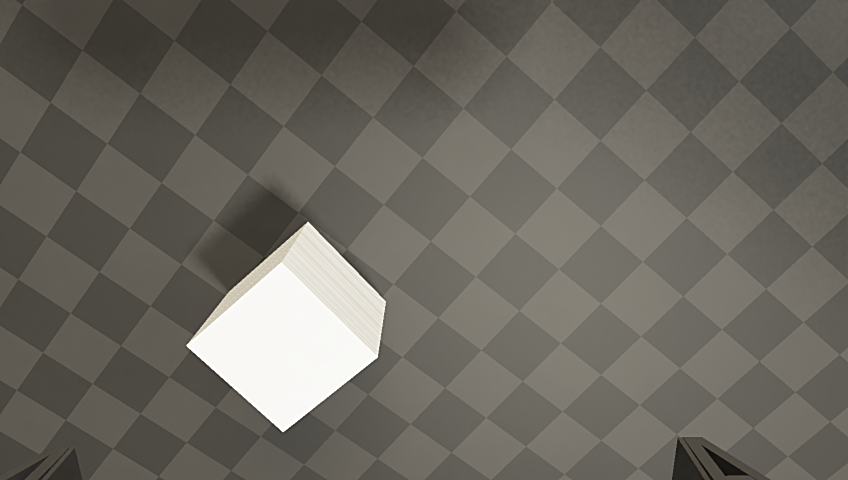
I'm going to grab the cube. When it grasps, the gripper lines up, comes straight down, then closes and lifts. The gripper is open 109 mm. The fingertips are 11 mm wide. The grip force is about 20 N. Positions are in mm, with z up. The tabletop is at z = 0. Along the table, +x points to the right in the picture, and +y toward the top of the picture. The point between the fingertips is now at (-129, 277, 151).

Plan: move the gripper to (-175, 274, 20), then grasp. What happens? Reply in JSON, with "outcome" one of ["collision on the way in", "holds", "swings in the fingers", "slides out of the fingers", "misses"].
{"outcome": "slides out of the fingers"}

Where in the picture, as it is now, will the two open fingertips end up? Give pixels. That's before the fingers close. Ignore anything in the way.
(149, 250) and (423, 245)

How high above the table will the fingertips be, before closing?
20 mm

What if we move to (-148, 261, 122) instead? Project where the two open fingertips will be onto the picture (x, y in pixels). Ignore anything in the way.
(80, 442) and (534, 434)

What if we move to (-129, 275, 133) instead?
(129, 421) and (638, 413)

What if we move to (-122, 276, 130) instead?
(164, 407) and (664, 399)
